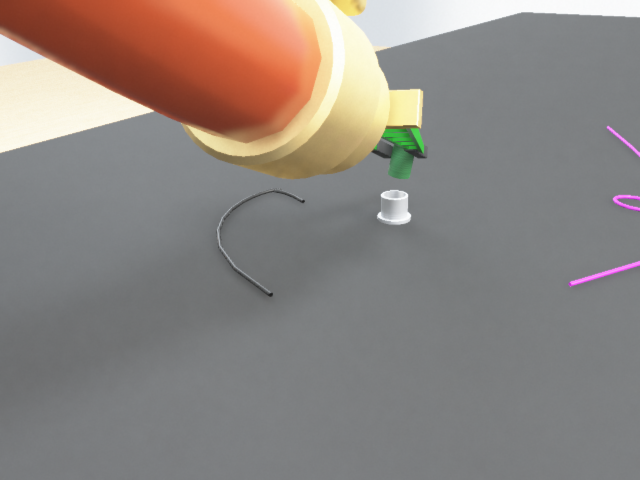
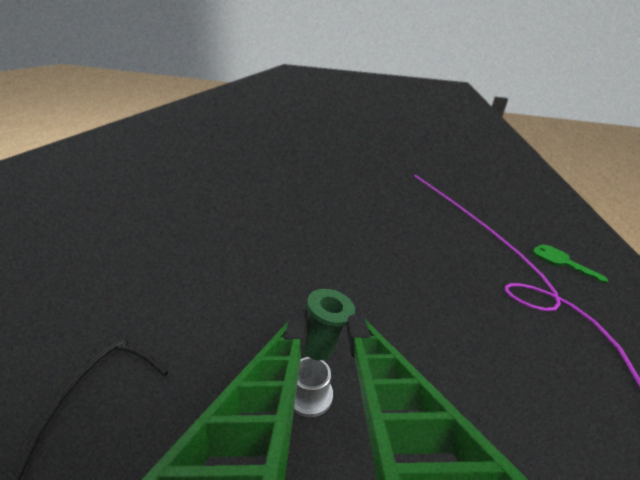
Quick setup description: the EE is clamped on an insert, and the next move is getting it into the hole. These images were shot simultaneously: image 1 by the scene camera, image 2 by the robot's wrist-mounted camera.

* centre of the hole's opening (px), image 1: (394, 194)
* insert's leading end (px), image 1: (398, 175)
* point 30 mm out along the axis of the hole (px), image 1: (395, 148)
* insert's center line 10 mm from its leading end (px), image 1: (401, 159)
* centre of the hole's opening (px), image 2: (311, 372)
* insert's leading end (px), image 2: (317, 347)
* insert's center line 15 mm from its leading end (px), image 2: (326, 320)
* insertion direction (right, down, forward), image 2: [-0.07, 0.85, 0.53]
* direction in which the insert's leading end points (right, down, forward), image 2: [-0.24, 0.84, 0.49]
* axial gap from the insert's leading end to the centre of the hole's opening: 12.1 mm
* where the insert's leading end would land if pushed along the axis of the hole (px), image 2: (315, 366)
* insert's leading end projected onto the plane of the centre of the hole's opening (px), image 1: (398, 193)

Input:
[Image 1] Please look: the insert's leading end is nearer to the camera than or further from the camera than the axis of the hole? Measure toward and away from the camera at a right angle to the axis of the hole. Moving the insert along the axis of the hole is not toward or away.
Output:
further

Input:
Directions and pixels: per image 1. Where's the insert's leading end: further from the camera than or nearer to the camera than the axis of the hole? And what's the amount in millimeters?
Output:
2.4 mm further

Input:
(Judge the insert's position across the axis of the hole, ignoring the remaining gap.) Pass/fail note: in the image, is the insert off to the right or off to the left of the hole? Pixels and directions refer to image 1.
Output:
Off to the right

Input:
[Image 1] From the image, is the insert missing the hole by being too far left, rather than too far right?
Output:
No
